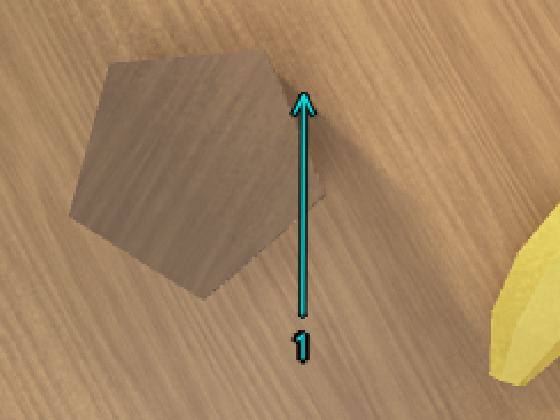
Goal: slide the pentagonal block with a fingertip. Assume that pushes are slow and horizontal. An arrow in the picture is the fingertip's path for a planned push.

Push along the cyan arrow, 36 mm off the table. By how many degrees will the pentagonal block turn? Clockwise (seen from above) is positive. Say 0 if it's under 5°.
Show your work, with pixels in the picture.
The push goes from (302, 315) to (303, 95).
In the picture, it goes mostly up.
The center of mass is at (205, 166). Projected to the push's height, it's at (198, 164).
The push's line passes right of the center of mass.
Pushing up, right of the center of mass, turns it counterclockwise.
Answer: -41
